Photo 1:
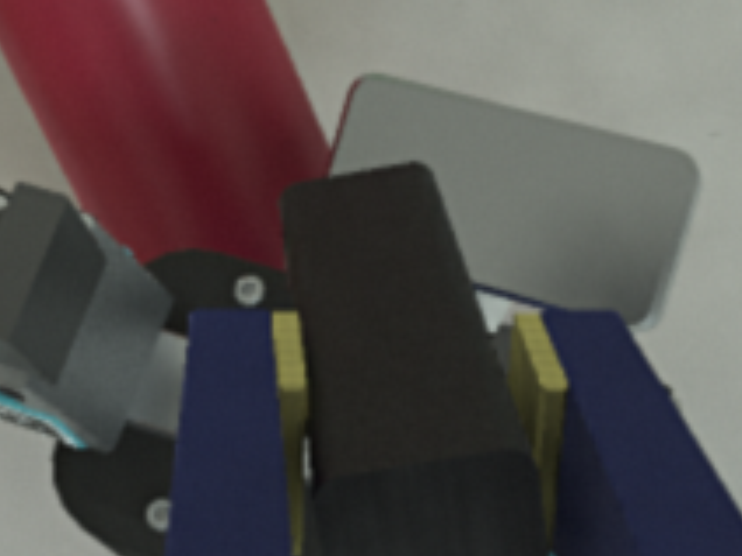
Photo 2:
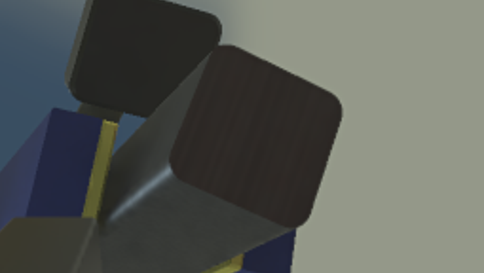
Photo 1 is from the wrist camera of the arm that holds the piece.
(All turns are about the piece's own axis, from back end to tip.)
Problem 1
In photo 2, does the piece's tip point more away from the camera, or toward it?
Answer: Toward
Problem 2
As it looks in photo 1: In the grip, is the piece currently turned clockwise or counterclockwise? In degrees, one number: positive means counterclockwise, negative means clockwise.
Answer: 11.0
